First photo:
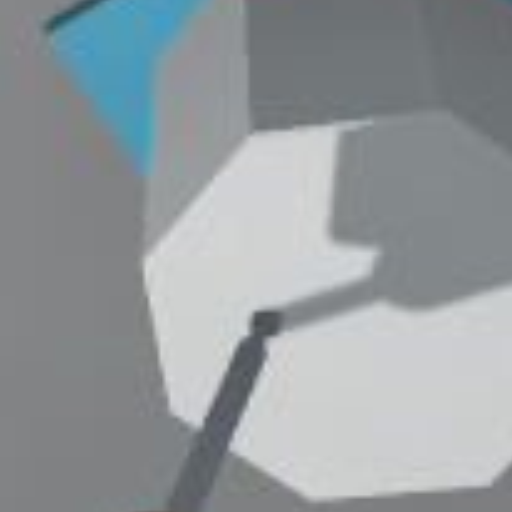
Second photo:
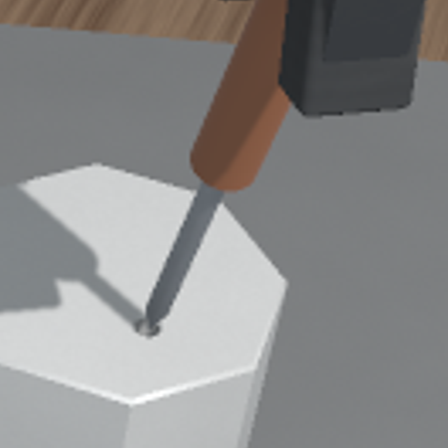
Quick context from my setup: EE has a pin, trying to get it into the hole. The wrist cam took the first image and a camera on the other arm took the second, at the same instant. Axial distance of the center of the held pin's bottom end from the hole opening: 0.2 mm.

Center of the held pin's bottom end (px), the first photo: (262, 326)
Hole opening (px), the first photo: (268, 325)
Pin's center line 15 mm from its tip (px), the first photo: (222, 419)
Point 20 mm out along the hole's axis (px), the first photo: (275, 454)
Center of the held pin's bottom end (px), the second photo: (149, 327)
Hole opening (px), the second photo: (146, 325)
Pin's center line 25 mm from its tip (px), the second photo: (203, 207)
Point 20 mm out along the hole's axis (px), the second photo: (171, 198)
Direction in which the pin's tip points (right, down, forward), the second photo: [-0.16, 0.58, 0.80]
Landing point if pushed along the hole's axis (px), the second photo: (148, 329)
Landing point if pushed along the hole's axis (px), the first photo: (262, 325)
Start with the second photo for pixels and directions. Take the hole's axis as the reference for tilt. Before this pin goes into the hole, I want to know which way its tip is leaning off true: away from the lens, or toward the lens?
Away from the lens
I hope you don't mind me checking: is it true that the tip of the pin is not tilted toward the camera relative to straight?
Yes
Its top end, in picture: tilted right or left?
right
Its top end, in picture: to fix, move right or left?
left
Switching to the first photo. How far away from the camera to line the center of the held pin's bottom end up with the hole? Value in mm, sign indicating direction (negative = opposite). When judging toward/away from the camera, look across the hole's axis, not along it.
0.0
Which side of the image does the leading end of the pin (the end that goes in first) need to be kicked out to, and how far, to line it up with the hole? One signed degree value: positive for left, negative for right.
15°
